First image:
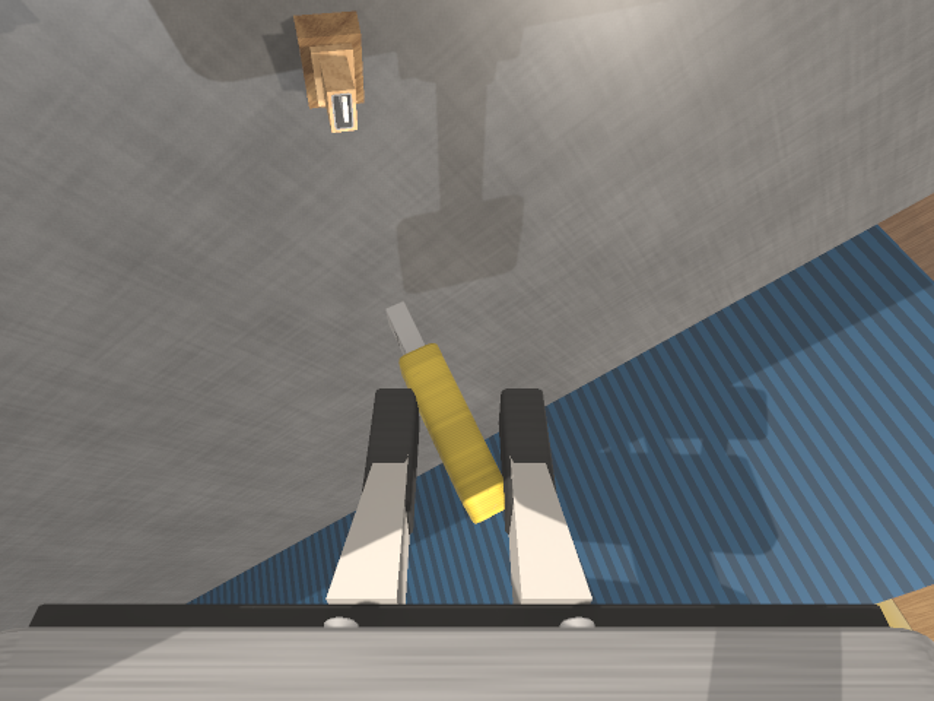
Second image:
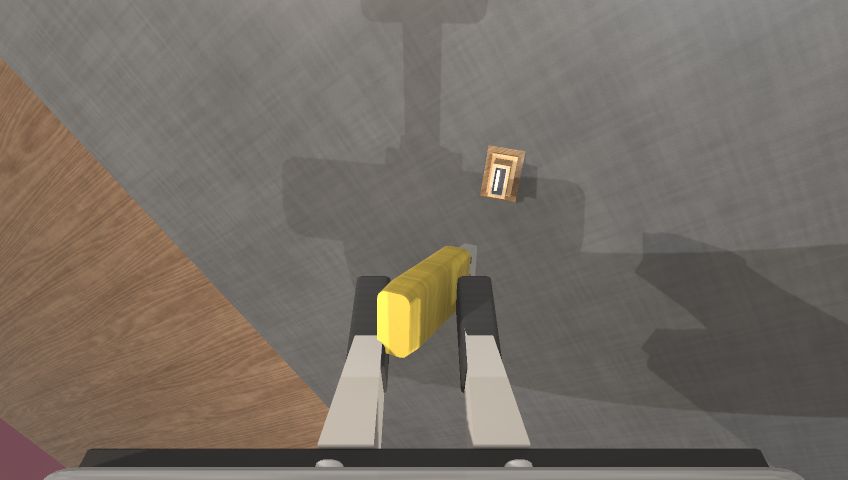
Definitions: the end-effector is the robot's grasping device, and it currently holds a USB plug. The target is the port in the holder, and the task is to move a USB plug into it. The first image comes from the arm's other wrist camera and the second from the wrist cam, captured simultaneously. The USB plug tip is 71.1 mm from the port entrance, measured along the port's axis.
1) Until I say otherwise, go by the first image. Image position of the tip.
[396, 313]

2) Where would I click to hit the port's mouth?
[343, 111]

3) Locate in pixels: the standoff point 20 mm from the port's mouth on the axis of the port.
[356, 166]

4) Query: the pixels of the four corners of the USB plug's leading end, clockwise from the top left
[384, 308], [403, 300], [406, 318], [389, 325]

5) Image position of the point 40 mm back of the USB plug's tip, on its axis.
[473, 473]

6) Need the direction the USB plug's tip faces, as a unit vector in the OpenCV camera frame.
[-0.44, -0.86, 0.25]

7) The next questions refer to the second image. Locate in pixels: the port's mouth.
[498, 181]

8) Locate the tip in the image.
[469, 262]

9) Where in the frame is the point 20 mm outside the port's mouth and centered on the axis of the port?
[493, 193]

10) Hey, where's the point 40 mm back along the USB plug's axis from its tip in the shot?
[411, 309]

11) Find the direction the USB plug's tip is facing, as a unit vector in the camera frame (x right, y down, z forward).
[0.44, -0.24, 0.87]

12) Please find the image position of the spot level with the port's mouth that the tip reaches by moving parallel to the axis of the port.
[495, 200]

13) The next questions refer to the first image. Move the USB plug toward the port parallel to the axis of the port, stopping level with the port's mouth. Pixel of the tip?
[340, 86]

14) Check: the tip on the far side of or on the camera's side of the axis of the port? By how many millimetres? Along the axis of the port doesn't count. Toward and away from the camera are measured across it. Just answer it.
Camera's side, 9.0 mm

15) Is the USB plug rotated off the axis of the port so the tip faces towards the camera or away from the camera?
Towards

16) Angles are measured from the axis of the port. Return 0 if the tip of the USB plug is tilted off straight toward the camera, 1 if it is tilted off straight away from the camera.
0

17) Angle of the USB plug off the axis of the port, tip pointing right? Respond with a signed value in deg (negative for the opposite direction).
-11

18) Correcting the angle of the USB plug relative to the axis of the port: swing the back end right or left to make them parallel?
Left

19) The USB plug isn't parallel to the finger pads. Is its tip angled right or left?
Left

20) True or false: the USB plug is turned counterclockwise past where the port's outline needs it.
True

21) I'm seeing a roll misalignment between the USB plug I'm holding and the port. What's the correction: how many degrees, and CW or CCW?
6° CW

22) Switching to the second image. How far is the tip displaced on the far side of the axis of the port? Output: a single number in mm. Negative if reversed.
8.8

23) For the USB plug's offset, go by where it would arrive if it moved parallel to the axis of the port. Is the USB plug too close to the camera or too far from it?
Too far

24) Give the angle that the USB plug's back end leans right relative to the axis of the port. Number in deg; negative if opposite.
-12
